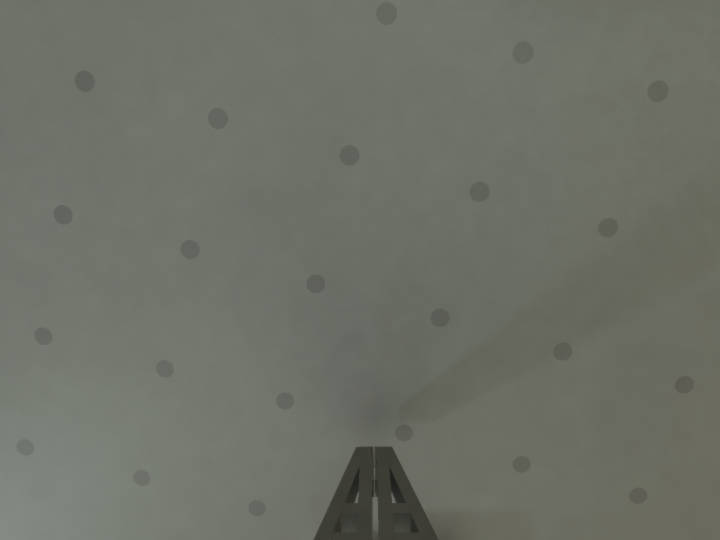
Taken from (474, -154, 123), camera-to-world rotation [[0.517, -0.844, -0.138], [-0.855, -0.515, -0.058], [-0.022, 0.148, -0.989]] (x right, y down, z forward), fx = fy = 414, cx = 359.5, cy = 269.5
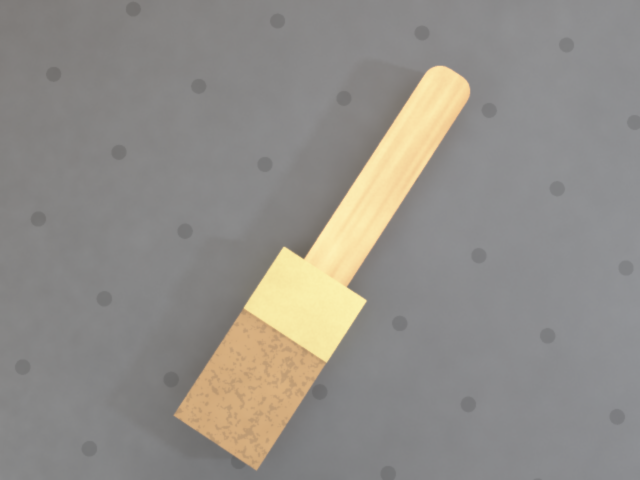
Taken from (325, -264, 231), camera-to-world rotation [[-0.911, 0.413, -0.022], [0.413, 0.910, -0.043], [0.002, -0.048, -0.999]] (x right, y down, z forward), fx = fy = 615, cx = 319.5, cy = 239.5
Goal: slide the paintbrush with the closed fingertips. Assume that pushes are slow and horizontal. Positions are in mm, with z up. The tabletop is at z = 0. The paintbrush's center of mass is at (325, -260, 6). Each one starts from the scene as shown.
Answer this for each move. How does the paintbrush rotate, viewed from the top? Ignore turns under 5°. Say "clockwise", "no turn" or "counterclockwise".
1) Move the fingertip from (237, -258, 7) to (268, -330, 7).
counterclockwise
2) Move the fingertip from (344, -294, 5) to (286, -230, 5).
clockwise
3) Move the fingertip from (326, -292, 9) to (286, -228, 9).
clockwise
